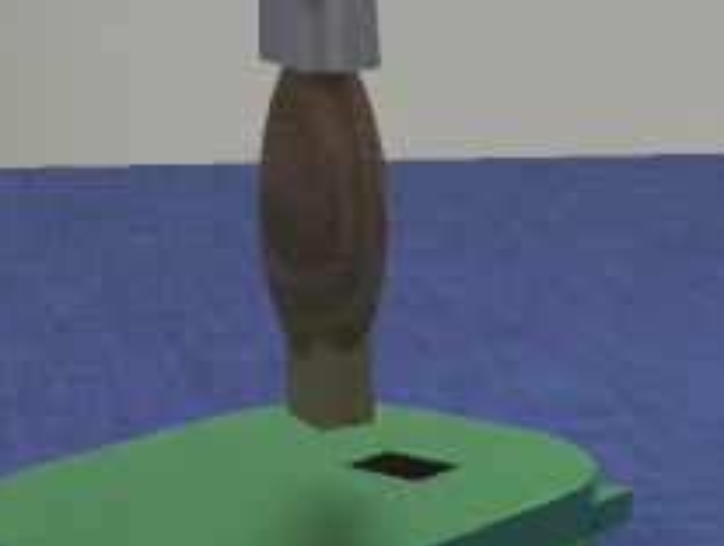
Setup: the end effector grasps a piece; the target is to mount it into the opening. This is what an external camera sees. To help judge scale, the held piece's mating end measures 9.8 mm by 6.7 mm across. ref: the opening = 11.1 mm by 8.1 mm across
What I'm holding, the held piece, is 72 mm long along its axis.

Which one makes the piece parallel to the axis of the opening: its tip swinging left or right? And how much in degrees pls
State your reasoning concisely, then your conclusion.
Tip at [330, 418]
30 mm back along its center line: [322, 163]
If it were straight, that would be at [327, 162]
The difference has a component of 5.3 px left
At about 8.84 px/mm, that's 5.3 / 8.84 = 0.6 mm
Its back end leans asin(0.6 / 30) = 1° that way, so its tip points right
Answer: 1° left

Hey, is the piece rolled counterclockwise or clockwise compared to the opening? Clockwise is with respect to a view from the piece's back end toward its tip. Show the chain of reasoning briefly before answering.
Across its tip, its midline runs from [304, 422] to [355, 414]
Matched to the opening, that would run from [311, 424] to [348, 412]
So it's rolled about 25° clockwise
Answer: clockwise

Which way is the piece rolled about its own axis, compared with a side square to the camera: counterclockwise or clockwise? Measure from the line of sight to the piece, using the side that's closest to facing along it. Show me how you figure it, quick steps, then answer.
Across its tip, its midline runs from [304, 422] to [355, 414]
Square to the camera, that would run from [302, 419] to [357, 417]
So it's rolled about 23° counterclockwise
Answer: counterclockwise

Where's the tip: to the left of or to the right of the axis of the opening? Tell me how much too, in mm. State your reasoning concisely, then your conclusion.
Tip at [330, 418], opening at [402, 466]
Gap along the axis ≈ 5.8 mm
Pushed straight in, it lands at [330, 466]
Its miss has a component of 71.5 px left
Scale that way ≈ 8.59 px/mm
Offset = 71.5 / 8.59 = 8.3 mm
Answer: 8.3 mm left
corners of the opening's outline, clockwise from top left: [343, 465], [388, 451], [461, 466], [417, 481]
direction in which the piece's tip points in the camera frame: [0.01, 0.98, 0.21]
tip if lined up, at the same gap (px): [402, 418]
